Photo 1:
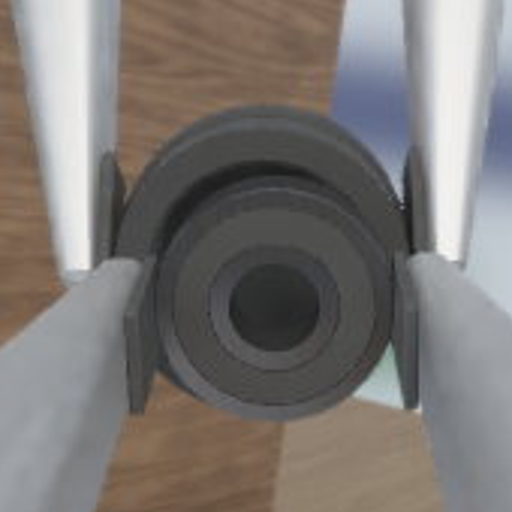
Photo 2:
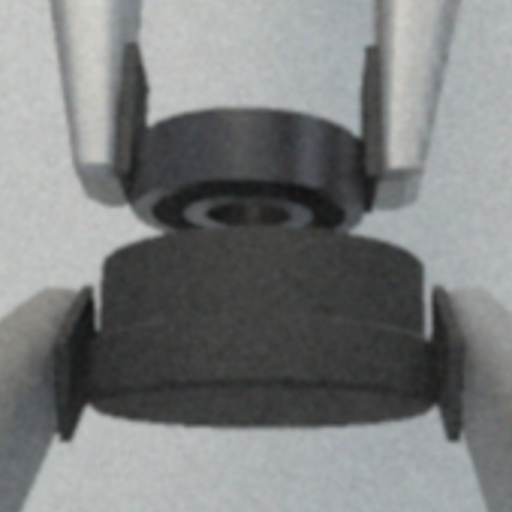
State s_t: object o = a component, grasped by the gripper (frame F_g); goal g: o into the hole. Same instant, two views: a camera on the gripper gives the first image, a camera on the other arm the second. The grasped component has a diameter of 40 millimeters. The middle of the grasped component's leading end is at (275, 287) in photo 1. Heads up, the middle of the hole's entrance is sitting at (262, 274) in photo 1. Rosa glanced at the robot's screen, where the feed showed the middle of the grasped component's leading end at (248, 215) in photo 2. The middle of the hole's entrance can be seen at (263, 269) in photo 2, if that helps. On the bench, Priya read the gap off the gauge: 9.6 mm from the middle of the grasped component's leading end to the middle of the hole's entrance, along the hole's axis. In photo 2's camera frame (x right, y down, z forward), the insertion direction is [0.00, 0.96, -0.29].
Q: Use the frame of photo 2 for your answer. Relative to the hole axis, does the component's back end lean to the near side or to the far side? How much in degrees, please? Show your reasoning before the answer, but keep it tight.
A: Leading end at (248, 215)
10 mm back along its center line: (250, 161)
If it were straight, that would be at (249, 161)
The difference has a component of 0.1 px to the near side
At about 1.91 px/mm, that's 0.1 / 1.91 = 0.1 mm
Its back end leans asin(0.1 / 10) = 1° that way, so its leading end points to the far side
Answer: 1° to the near side
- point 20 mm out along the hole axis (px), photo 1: (260, 306)
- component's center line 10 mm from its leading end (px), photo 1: (274, 304)
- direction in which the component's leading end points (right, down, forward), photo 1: [0.00, -0.18, 0.98]
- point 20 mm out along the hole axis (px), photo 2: (264, 159)
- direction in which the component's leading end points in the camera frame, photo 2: [-0.01, 0.96, -0.28]
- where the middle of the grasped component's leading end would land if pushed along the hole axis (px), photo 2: (248, 269)
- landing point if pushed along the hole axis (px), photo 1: (276, 273)
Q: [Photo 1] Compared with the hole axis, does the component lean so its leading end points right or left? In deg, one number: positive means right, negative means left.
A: 1
